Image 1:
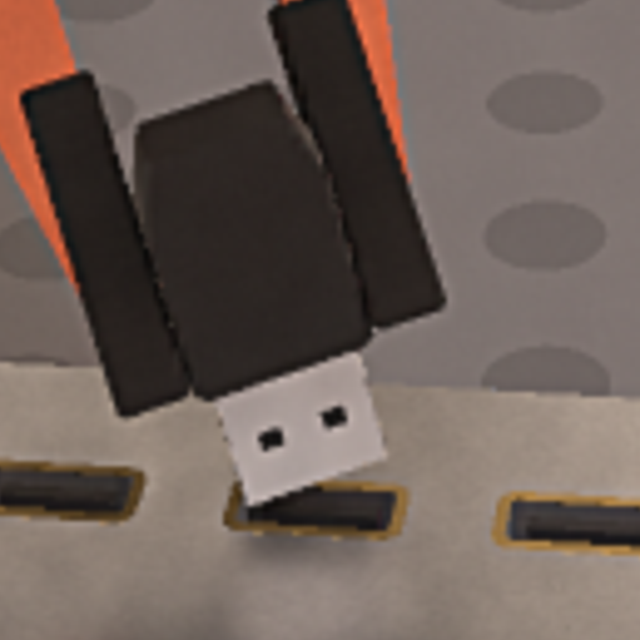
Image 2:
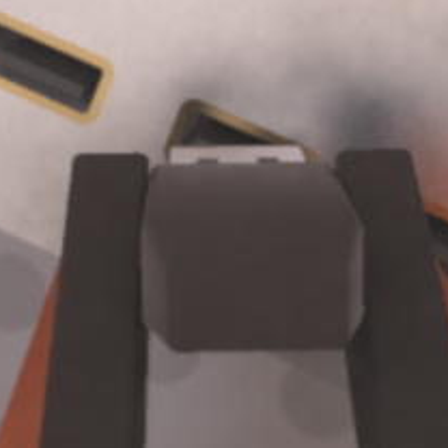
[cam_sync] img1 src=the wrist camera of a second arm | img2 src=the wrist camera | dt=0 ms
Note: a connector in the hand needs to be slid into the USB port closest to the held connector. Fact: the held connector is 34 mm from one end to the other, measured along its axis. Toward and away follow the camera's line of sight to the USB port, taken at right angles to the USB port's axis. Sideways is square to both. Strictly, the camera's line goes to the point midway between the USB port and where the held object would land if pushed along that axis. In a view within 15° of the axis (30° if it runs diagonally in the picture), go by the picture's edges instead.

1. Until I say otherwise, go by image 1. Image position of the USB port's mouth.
(316, 507)
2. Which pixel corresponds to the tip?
(313, 466)
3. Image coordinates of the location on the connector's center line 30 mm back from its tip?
(223, 166)
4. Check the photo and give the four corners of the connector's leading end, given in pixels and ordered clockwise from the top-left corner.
(236, 474), (377, 425), (390, 459), (248, 509)
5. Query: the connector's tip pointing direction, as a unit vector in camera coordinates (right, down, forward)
[0.23, 0.89, 0.38]
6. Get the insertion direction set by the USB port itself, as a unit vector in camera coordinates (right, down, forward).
[0.06, 0.94, 0.33]
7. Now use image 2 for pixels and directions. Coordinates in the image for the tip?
(235, 170)
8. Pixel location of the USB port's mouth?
(241, 157)
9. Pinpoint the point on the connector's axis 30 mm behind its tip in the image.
(254, 281)
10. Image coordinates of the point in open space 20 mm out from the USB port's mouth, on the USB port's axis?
(205, 222)
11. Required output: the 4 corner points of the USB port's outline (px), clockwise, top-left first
(191, 107), (311, 160), (291, 207), (172, 154)
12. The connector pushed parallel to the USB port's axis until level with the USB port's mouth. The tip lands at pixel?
(241, 159)
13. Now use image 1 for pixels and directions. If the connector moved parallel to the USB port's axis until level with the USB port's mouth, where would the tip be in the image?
(315, 505)
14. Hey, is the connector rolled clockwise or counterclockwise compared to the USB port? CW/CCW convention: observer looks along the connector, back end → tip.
Counterclockwise
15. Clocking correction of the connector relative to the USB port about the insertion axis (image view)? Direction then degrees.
CW 23 deg
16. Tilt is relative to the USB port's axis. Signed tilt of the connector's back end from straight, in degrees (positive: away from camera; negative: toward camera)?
-3°
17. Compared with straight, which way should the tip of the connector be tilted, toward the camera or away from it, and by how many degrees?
Toward the camera, 3°
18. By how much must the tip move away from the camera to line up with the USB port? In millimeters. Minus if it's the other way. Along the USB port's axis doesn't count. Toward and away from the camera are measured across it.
0
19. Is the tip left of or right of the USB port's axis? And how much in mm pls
0 mm
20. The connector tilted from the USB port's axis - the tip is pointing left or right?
Right
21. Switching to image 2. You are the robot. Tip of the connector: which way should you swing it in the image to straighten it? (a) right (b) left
a
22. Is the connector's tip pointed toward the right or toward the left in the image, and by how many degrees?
Toward the left, 9°
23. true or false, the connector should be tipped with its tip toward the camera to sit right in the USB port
true
